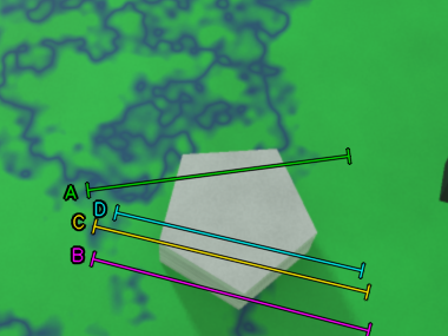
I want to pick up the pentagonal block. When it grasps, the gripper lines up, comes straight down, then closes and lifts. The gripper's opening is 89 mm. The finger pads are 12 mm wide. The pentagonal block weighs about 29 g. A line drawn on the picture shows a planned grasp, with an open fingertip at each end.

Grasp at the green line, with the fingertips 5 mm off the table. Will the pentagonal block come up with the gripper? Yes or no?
Yes
